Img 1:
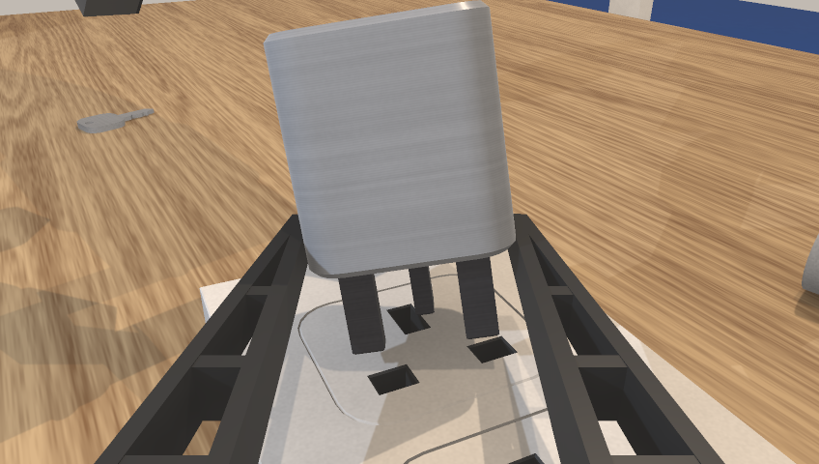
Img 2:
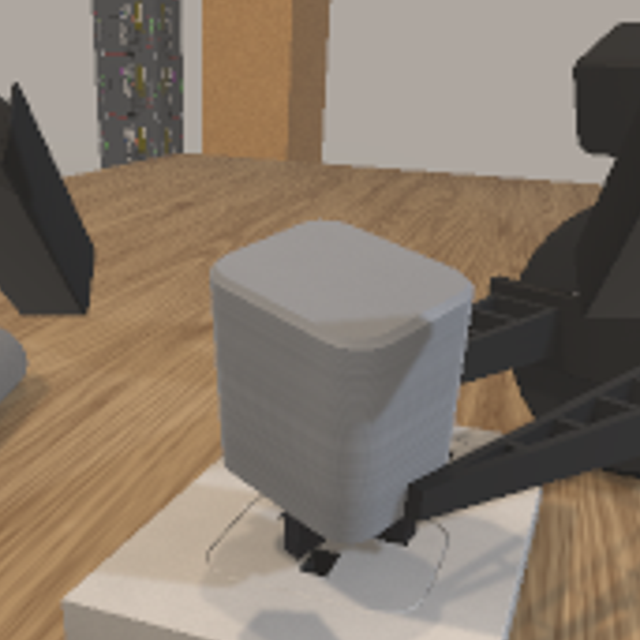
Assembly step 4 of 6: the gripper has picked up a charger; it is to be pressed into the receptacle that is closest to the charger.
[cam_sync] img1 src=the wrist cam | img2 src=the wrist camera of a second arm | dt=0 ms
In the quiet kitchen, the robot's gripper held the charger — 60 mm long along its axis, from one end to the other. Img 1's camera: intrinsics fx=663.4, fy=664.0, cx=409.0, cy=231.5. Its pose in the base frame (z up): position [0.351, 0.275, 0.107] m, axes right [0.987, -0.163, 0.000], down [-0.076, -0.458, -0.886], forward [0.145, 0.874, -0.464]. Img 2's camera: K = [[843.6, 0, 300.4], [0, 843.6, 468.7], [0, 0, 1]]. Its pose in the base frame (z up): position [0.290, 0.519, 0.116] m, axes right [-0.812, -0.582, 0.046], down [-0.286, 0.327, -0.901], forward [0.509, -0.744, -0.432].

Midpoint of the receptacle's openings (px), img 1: [423, 337]
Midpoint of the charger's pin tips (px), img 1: [425, 322]
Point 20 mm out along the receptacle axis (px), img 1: [424, 254]
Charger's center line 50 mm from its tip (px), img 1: [386, 77]
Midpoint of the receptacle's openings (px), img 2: [331, 545]
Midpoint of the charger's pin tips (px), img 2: [330, 530]
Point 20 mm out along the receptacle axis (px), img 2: [337, 461]
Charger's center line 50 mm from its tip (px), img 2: [338, 326]
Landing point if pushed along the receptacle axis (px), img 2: [329, 544]
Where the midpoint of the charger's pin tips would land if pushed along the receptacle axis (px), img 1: [425, 336]
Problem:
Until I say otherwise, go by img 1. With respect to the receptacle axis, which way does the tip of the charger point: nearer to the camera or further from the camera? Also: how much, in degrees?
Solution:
Nearer, 12 deg
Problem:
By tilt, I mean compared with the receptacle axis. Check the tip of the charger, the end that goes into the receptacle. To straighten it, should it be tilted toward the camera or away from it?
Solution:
Away from it
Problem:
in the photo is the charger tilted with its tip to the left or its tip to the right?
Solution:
right
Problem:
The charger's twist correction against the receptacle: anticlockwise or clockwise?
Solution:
The twist correction is anticlockwise.
